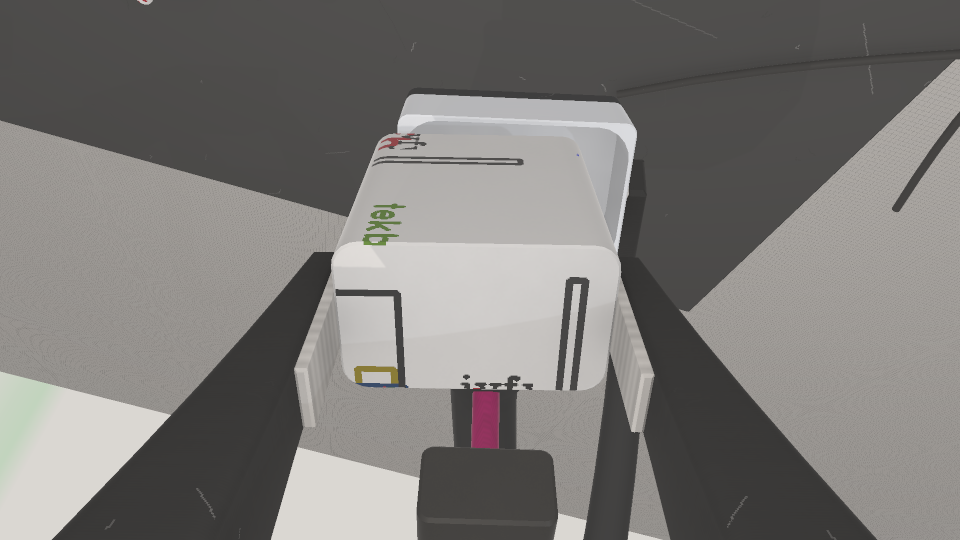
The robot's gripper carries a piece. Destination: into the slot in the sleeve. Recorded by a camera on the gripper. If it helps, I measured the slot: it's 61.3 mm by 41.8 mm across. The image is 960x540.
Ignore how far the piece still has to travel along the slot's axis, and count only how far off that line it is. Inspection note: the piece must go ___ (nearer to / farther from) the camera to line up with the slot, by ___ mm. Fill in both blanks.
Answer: Farther from, 3.7 mm
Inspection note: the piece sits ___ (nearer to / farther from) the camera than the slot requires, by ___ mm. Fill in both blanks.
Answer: Nearer to, 3.7 mm
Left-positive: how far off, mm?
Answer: 9.7 mm
